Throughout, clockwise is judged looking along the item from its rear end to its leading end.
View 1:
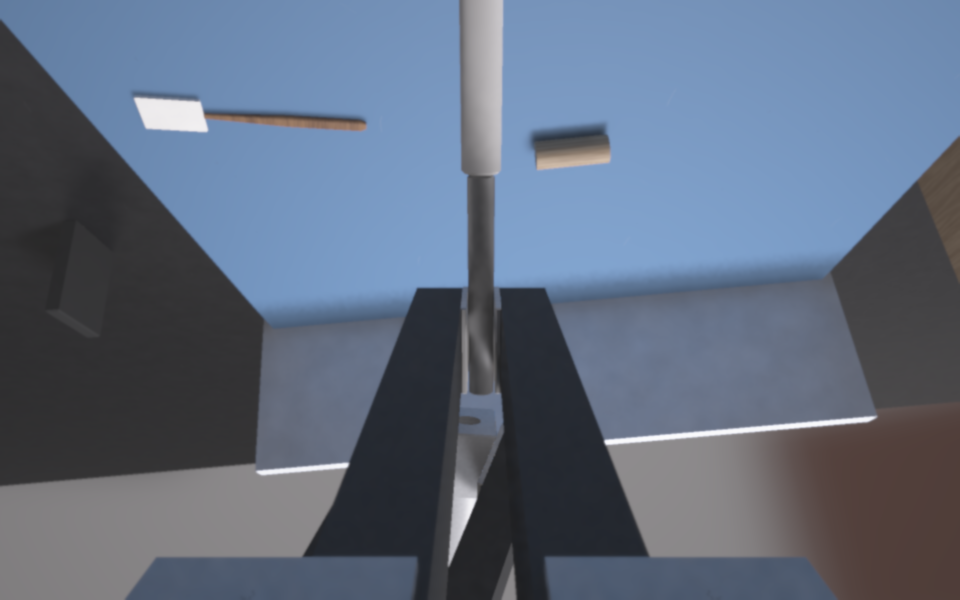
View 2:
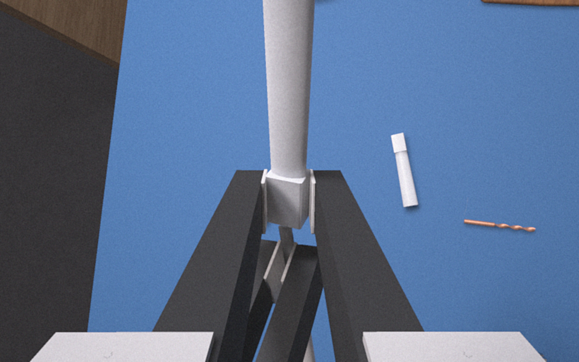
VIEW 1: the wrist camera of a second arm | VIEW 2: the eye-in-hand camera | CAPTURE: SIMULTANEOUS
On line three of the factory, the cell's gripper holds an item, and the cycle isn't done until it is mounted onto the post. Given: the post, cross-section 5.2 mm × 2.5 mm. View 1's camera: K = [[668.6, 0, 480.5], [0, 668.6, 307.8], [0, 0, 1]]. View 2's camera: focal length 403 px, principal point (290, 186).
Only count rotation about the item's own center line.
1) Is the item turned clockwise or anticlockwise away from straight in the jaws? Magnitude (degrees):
clockwise, 21.3 degrees
